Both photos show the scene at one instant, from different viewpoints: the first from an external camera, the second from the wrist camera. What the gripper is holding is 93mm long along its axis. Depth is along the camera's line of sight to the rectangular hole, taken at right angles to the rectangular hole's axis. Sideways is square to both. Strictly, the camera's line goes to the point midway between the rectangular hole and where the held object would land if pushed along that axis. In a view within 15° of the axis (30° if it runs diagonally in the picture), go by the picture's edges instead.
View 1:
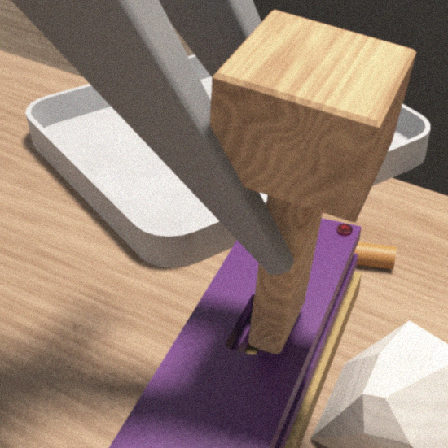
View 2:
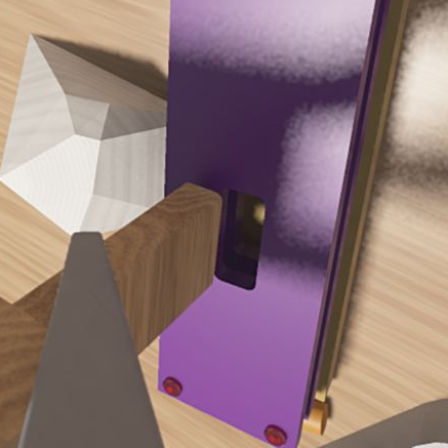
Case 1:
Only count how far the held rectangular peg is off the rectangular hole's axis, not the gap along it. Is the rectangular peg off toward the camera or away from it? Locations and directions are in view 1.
toward
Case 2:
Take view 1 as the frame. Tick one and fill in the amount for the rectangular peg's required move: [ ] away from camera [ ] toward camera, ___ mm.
Away from camera, 4.3 mm
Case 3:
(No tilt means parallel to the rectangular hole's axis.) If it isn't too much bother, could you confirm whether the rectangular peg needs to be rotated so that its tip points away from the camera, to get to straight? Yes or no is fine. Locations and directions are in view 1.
No
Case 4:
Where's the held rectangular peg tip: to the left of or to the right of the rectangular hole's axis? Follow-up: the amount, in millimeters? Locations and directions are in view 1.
Right, 7.5 mm
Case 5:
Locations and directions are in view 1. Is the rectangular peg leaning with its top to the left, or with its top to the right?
Top to the right
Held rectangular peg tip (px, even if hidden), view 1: (277, 322)
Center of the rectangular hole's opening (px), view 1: (254, 322)
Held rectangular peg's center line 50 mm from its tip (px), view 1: (297, 203)
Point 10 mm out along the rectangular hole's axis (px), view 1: (254, 300)
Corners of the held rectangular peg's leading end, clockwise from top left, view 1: (277, 293), (302, 301), (276, 354), (250, 345)
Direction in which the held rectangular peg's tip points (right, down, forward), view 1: [-0.14, 0.68, 0.72]
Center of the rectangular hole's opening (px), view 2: (237, 240)
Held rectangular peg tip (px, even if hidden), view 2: (200, 233)
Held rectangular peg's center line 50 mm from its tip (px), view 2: (70, 341)
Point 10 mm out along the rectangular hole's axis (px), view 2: (222, 261)
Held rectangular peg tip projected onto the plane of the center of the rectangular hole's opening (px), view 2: (207, 225)
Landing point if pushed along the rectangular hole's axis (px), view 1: (277, 331)
